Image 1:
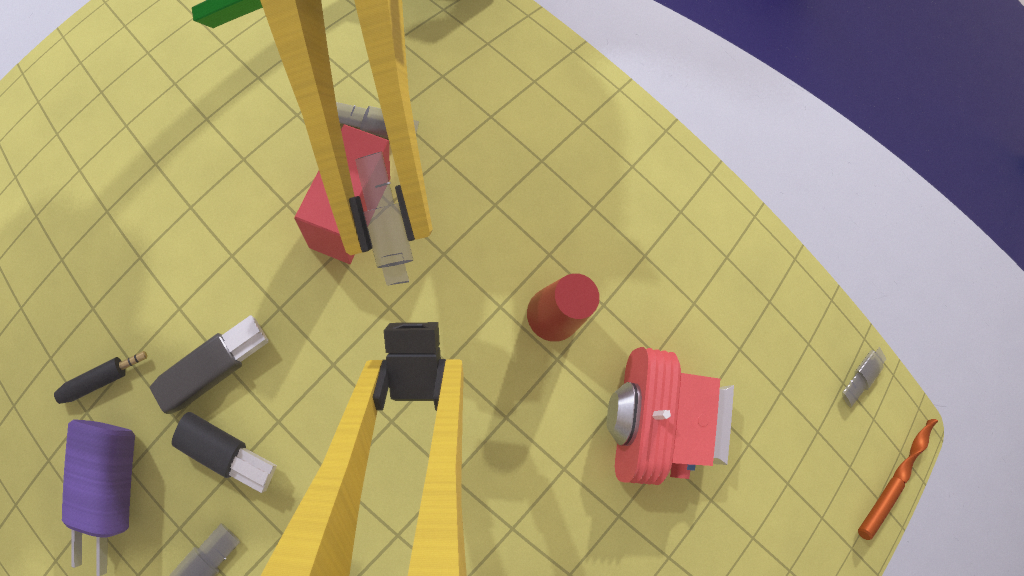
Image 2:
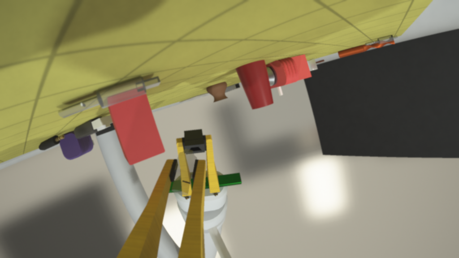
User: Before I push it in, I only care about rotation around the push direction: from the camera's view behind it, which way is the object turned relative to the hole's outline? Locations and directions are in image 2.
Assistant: Clockwise

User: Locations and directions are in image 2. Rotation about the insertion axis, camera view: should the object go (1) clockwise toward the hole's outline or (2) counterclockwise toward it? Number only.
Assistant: 2

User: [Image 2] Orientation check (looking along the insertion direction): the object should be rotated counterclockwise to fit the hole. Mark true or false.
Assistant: True

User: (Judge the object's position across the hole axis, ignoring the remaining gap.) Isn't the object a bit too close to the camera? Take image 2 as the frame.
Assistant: Yes

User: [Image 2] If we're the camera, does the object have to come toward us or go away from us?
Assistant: away from us

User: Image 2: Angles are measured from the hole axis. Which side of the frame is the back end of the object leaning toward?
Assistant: Left

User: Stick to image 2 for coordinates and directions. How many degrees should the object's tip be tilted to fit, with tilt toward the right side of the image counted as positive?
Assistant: -11°

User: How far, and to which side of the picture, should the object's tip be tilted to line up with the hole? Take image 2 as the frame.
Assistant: 11° to the left

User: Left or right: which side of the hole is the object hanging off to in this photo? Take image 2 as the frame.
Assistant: left
